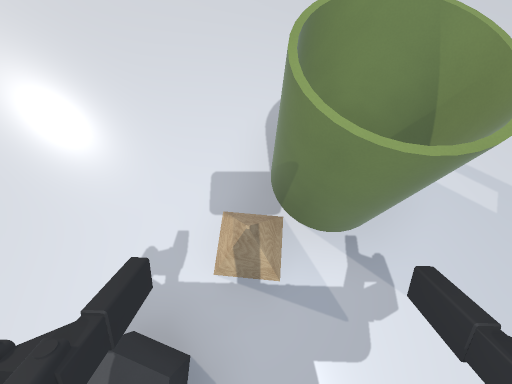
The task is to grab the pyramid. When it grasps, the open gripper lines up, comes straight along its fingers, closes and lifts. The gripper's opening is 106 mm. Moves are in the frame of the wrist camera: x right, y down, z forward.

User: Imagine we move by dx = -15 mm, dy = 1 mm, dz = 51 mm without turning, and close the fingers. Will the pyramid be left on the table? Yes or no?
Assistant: No

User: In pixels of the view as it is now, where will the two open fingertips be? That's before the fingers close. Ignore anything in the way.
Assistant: [163, 246] and [332, 251]

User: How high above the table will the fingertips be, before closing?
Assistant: 14 mm

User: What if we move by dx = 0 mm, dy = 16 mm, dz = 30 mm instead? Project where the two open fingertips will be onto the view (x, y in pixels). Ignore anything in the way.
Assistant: [176, 282] and [373, 288]

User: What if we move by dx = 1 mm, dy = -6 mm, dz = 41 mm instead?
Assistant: [183, 238] and [364, 244]

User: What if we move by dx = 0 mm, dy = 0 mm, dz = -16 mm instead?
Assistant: [130, 289] and [441, 299]

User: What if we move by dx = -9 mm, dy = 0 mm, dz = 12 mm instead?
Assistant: [144, 264] and [373, 271]
